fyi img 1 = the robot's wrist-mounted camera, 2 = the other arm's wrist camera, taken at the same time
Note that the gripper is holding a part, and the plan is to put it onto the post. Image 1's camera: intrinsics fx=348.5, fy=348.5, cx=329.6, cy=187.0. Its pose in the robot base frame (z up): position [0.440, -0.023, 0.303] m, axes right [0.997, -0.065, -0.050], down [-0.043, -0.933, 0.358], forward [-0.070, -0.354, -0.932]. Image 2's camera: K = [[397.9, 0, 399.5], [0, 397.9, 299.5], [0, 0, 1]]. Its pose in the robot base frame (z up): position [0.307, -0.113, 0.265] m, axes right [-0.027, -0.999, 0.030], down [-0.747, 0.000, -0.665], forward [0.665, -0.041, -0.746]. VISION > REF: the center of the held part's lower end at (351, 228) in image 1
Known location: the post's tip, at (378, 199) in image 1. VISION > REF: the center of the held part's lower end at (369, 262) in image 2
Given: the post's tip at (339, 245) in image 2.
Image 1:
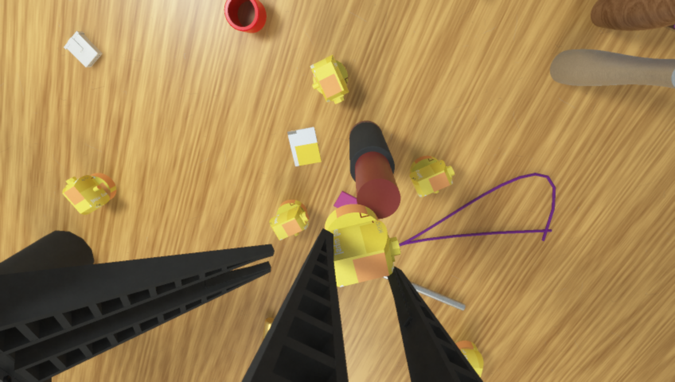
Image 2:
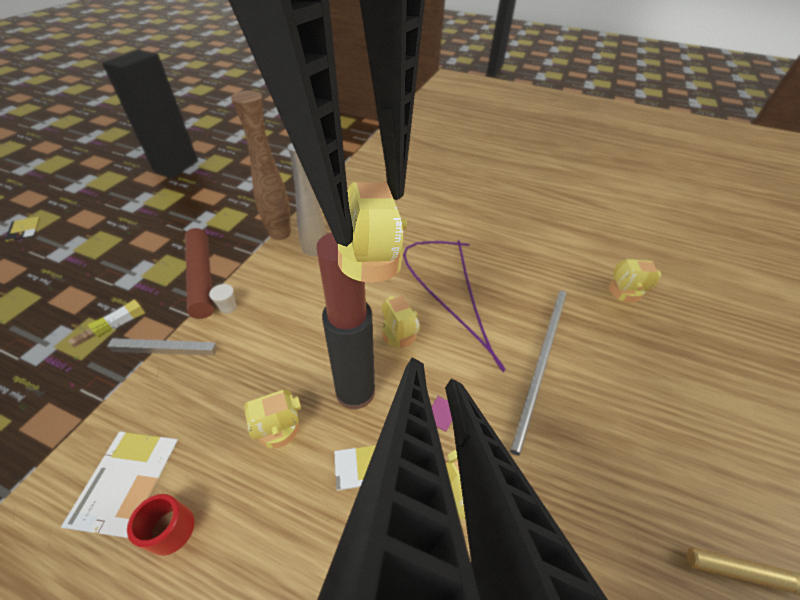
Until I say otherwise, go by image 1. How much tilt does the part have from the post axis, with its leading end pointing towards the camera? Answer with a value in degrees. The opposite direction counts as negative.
4.9
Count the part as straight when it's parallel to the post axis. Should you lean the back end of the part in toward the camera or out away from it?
toward
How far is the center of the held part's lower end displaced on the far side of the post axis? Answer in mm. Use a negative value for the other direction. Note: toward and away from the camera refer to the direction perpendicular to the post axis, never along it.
14
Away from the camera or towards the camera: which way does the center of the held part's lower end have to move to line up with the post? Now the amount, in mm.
towards, 14 mm
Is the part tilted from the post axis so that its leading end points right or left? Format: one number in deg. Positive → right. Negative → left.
-6.0
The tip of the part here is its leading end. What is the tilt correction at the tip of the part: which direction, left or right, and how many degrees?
Right, 6.0°
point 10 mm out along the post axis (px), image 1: (380, 207)
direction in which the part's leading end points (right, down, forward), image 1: [-0.06, -0.42, 0.90]
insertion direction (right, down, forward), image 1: [0.05, -0.36, 0.93]
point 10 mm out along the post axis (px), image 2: (337, 228)
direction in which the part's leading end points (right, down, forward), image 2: [-0.10, 0.74, 0.66]
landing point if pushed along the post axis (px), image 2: (369, 265)
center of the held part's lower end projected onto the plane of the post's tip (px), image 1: (351, 226)
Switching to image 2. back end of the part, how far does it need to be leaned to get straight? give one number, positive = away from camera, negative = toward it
-5.8°
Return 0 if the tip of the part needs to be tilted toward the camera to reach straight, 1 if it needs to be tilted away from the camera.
1
